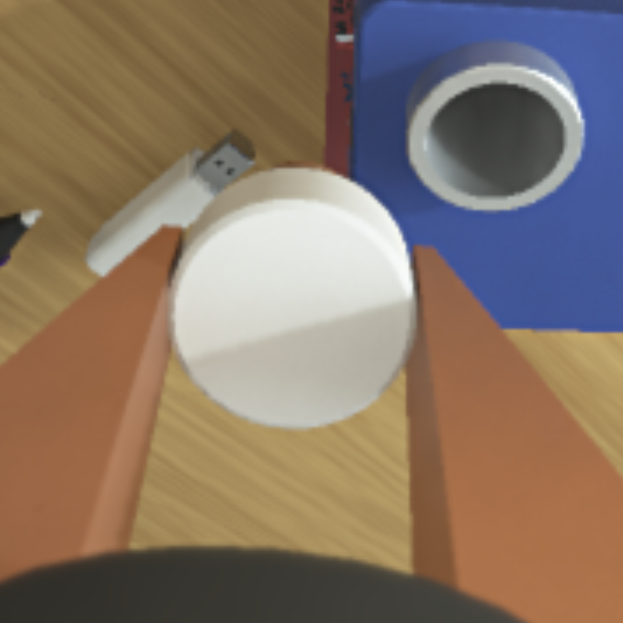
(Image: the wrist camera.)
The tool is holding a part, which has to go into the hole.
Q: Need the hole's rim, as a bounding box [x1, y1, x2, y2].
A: [425, 82, 565, 198]
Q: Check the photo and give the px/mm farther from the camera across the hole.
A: 5.1
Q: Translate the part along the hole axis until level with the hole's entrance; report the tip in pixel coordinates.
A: (302, 177)
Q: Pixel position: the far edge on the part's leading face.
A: (303, 262)
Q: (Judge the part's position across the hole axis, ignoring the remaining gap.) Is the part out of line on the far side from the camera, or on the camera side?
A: On the far side from the camera, 6 mm.
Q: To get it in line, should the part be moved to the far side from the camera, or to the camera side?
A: To the camera side, 6 mm.
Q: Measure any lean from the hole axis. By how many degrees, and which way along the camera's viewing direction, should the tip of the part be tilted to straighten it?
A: 20° toward the camera
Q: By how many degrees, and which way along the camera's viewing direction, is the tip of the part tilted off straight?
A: 20° away from the camera
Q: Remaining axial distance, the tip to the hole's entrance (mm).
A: 9 mm
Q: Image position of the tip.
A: (300, 212)
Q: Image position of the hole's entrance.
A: (496, 142)
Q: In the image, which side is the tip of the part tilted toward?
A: Left
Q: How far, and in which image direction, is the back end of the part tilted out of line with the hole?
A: 3° to the right
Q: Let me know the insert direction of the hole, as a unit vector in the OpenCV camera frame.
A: [0.08, -0.64, 0.77]
